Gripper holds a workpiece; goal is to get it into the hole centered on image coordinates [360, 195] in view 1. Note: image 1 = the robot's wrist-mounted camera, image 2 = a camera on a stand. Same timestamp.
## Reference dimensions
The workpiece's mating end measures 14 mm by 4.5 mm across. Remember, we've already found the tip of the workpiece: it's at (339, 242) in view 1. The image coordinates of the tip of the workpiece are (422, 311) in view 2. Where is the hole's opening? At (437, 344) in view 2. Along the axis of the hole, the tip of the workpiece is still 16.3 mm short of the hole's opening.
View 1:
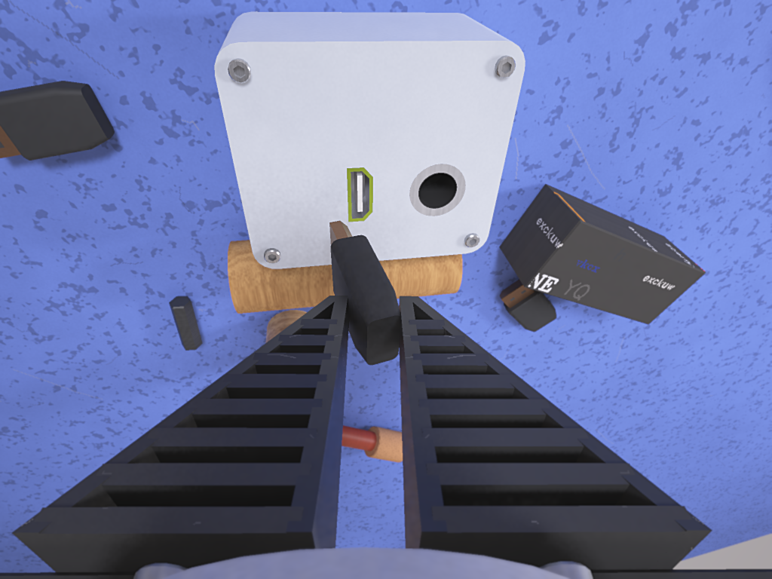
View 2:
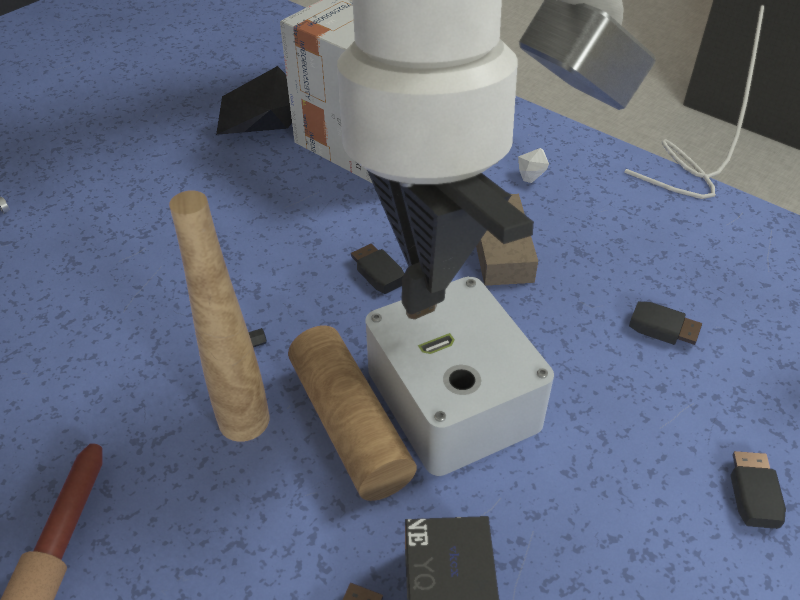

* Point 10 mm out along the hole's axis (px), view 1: (365, 214)
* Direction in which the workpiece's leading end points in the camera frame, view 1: [-0.34, -0.67, 0.66]
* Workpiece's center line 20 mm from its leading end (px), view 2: (424, 286)
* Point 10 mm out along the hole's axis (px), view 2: (438, 329)
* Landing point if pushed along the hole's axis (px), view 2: (421, 336)
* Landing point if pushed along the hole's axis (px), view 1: (333, 210)
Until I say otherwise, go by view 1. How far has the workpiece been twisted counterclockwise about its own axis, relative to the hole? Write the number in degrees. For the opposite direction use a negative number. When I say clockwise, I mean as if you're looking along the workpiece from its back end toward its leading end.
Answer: 0
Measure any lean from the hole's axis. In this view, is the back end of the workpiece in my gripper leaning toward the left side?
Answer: No
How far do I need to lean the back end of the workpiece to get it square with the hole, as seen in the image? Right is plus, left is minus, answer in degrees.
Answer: -10°
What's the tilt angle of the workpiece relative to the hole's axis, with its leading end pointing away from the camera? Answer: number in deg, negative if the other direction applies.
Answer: -5
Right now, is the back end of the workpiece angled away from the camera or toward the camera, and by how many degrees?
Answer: Away from the camera, 5 degrees
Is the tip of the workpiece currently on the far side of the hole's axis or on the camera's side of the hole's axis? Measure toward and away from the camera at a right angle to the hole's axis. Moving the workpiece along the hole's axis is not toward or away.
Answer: Far side
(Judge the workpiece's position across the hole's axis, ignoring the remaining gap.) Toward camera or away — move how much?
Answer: 2.9 mm toward the camera.
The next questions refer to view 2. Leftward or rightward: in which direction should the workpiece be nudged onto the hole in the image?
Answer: Rightward
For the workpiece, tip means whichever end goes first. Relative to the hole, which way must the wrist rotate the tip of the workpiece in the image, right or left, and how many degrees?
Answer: Right, 2 degrees
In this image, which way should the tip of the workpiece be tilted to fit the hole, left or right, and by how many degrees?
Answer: Right, 2 degrees
